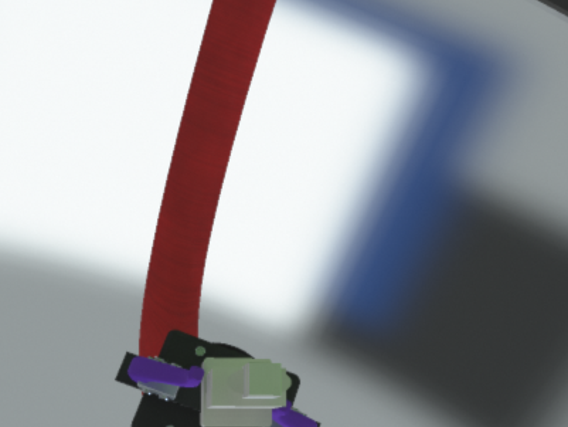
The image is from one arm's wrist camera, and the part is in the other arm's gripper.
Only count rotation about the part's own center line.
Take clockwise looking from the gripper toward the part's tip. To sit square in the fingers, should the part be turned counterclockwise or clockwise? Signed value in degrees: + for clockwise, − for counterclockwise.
-19
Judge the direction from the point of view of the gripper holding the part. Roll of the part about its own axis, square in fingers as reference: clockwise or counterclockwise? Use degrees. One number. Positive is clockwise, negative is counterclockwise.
19
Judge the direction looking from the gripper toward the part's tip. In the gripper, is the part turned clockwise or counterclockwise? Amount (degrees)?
Clockwise, 19°
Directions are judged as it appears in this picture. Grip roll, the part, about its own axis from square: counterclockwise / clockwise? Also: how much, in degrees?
Counterclockwise, 19°
